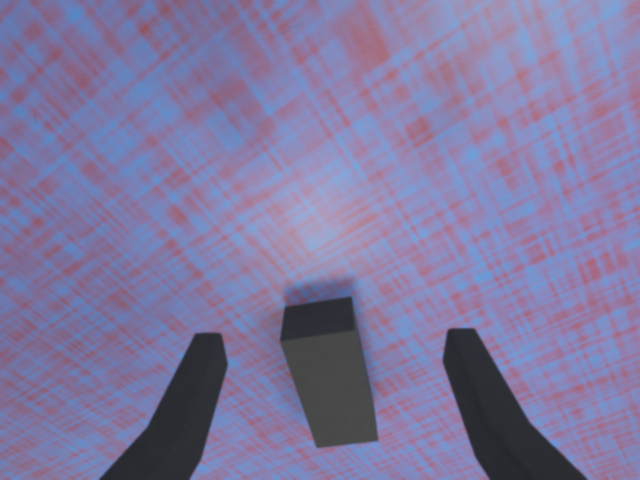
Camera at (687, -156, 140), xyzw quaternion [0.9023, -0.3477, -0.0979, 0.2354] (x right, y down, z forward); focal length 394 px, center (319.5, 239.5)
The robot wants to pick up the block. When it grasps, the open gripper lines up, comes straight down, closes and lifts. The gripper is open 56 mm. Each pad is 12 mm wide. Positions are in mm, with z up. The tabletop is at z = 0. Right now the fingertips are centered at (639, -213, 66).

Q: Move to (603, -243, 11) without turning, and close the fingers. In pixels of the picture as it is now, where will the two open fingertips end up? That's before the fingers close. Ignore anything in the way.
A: (252, 335) and (380, 332)

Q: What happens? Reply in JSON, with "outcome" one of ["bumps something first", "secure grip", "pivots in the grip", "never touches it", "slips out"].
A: {"outcome": "secure grip"}

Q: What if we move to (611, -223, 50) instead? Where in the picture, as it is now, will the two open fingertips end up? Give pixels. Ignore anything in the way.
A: (203, 374) and (376, 371)

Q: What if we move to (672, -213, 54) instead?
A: (320, 253) and (545, 248)

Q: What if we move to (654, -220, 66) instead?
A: (285, 336) and (511, 332)
